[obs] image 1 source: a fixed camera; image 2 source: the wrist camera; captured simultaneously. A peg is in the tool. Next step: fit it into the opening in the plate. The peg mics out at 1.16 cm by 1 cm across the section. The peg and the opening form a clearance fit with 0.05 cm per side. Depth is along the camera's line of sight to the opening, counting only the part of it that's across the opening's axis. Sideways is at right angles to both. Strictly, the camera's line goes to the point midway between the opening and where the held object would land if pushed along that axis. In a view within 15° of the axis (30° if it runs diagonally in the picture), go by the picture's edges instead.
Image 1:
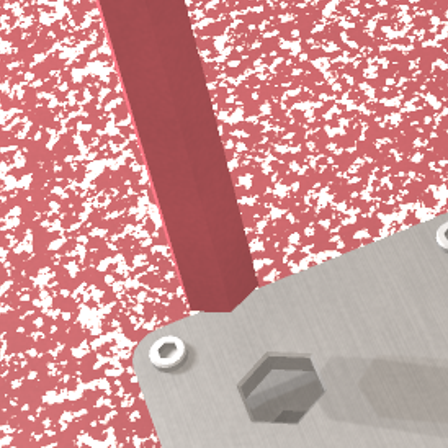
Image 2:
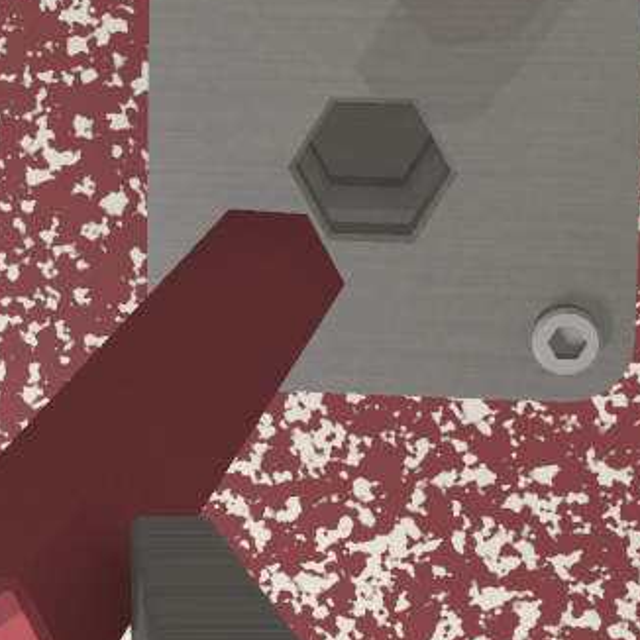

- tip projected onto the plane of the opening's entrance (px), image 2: (273, 213)
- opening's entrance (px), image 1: (282, 387)
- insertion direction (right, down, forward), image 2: [0.12, -0.14, 0.98]
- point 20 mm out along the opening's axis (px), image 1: (262, 314)
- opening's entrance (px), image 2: (372, 170)
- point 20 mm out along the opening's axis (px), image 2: (378, 233)
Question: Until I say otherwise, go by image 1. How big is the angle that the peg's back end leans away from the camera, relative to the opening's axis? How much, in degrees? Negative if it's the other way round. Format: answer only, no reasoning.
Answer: 9
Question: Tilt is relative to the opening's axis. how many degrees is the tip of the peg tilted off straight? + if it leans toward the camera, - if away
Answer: +9°
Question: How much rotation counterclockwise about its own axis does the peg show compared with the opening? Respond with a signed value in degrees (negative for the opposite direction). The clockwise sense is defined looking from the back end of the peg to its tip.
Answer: 0
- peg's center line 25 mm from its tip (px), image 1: (185, 162)
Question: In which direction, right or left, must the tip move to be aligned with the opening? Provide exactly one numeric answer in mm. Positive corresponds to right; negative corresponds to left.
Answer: 4.6
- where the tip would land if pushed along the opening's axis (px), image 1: (240, 355)
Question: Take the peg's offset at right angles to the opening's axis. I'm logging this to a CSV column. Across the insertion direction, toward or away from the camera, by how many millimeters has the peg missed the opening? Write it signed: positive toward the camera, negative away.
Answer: -7.5
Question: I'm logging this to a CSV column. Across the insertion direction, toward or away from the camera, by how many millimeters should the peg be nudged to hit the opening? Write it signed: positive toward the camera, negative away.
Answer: 7.5
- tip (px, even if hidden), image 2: (268, 276)
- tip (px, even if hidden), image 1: (220, 287)
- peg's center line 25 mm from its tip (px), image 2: (195, 371)
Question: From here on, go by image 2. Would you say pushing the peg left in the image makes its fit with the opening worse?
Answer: Yes
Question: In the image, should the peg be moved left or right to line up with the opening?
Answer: Right
